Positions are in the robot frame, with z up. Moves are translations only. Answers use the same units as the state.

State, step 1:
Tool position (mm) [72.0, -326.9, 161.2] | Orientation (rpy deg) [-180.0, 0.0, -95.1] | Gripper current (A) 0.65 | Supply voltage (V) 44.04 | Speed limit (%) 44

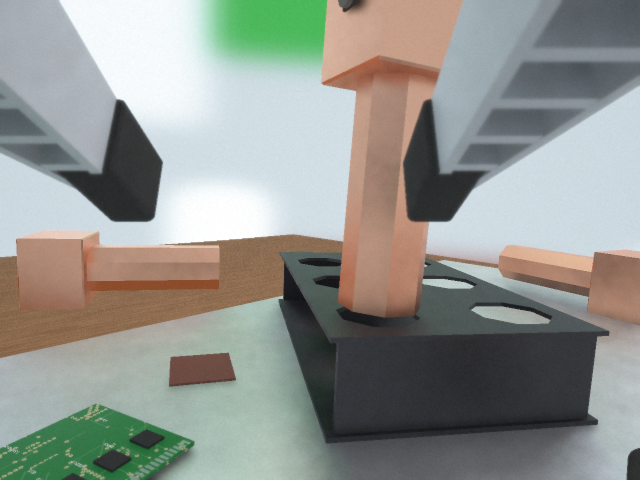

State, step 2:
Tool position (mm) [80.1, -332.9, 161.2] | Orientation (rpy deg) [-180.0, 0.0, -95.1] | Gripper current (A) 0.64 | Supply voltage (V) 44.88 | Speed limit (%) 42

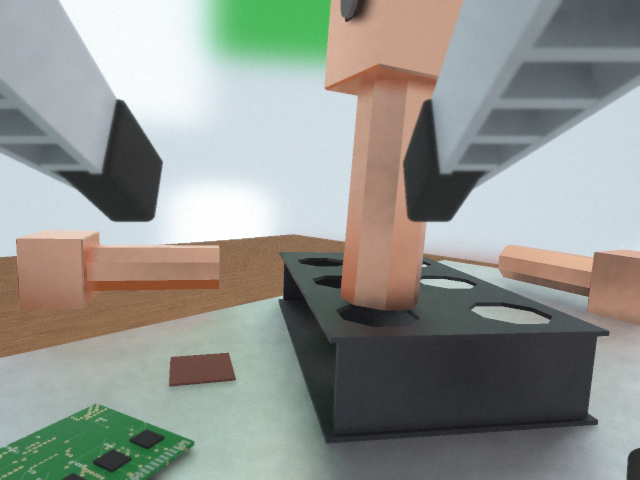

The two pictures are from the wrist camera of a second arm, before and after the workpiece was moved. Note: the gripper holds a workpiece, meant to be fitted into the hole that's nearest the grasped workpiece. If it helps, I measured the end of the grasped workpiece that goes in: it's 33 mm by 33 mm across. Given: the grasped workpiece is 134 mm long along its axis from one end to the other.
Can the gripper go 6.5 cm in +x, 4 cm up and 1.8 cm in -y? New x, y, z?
[145.1, -350.9, 201.2]
